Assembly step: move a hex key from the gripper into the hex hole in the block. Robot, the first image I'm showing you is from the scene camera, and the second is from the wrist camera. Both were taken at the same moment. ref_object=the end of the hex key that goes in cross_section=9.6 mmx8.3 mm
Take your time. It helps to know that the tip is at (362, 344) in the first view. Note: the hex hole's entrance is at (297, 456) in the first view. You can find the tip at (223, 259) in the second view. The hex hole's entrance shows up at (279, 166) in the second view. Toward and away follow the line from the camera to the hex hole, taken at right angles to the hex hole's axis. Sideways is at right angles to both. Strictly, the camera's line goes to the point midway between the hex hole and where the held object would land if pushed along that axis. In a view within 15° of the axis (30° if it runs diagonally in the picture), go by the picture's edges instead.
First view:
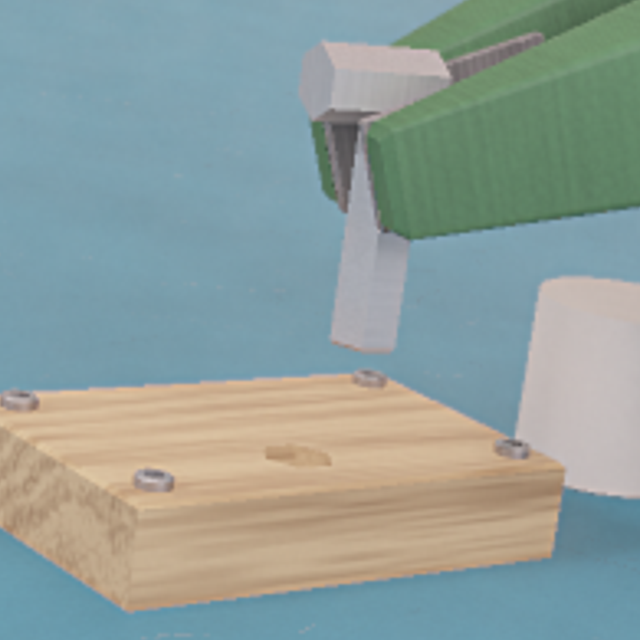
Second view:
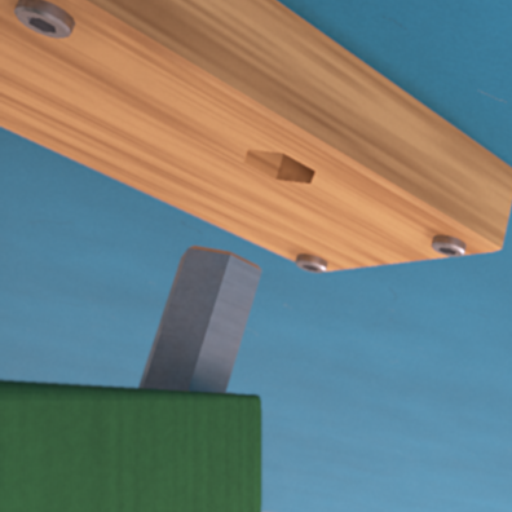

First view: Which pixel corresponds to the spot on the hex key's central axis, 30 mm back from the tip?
(395, 110)

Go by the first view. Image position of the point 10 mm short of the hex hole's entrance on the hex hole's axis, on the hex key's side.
(307, 382)

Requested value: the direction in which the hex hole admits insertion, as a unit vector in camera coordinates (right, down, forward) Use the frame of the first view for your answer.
[-0.16, 0.92, 0.36]

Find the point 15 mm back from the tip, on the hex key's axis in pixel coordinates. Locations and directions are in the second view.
(185, 378)

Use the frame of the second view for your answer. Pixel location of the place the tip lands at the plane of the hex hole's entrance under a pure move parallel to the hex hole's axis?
(260, 143)

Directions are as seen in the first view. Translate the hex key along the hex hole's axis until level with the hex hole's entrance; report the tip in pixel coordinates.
(345, 461)

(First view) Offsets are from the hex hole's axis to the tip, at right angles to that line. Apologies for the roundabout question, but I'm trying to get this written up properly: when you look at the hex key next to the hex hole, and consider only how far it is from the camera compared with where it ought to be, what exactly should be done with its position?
Move it closer to the camera

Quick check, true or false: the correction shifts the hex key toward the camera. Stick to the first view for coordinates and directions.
True

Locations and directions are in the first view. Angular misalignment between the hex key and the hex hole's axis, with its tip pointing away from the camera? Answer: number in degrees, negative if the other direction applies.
0

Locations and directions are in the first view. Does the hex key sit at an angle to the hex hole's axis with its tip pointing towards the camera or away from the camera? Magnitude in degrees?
0°

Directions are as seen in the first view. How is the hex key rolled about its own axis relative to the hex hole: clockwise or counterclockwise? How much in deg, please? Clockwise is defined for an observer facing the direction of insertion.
clockwise, 8°

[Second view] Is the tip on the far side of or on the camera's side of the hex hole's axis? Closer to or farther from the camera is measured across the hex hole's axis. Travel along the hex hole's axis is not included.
camera's side
